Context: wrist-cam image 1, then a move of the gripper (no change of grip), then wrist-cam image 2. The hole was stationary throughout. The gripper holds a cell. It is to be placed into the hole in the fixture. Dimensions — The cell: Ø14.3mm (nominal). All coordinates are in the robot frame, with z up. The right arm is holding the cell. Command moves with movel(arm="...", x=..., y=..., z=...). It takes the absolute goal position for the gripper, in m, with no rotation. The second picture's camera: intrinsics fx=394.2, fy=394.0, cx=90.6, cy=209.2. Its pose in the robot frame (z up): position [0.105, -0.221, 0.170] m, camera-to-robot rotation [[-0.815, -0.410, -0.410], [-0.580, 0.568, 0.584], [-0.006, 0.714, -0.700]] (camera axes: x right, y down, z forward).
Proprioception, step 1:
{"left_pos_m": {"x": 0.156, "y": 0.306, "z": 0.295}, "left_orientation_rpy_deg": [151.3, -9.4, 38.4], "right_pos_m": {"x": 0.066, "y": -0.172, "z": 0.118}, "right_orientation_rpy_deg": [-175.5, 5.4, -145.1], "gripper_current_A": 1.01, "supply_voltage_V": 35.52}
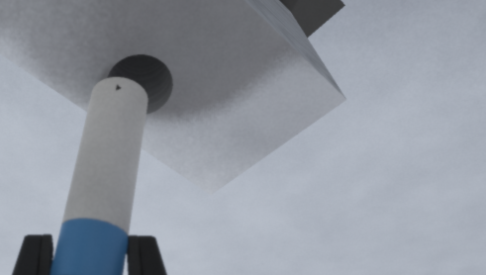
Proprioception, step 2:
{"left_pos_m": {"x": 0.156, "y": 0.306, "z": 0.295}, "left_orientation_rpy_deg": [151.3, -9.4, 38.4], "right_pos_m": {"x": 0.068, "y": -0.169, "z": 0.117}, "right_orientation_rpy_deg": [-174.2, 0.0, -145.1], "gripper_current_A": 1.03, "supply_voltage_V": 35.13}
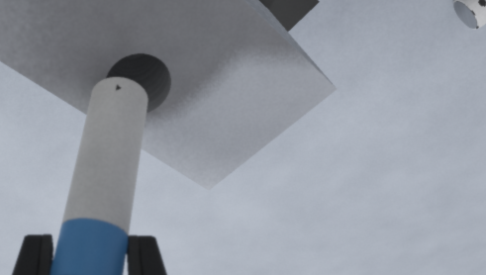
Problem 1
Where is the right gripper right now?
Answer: {"x": 0.068, "y": -0.169, "z": 0.117}

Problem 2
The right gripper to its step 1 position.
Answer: movel(arm="right", x=0.066, y=-0.172, z=0.118)
